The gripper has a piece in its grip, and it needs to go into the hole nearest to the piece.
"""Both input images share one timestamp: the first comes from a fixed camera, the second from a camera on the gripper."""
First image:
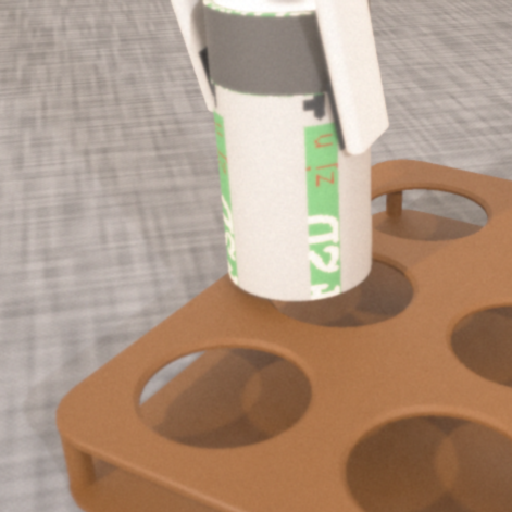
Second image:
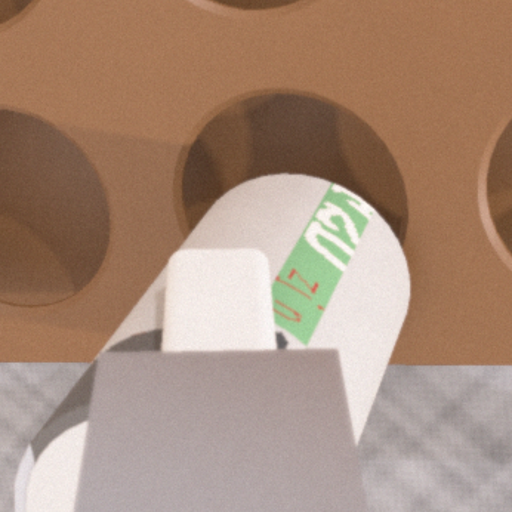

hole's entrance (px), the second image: [287, 204]
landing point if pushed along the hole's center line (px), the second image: [303, 269]
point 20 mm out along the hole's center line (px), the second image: [249, 260]

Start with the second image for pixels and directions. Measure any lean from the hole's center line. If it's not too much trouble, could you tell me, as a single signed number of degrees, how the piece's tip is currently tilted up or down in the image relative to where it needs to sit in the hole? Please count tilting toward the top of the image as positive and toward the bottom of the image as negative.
+2°
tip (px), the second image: [299, 276]
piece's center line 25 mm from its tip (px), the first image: [295, 165]
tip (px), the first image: [300, 266]
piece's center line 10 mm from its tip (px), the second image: [281, 309]
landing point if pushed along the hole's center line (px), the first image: [300, 276]
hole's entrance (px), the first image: [341, 285]

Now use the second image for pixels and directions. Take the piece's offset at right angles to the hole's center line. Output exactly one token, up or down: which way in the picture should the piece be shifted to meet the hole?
up

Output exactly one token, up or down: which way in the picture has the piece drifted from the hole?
down
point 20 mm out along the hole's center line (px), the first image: [341, 206]

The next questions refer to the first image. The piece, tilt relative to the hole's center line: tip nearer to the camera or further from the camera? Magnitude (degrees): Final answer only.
nearer, 1 deg

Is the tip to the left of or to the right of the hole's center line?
left
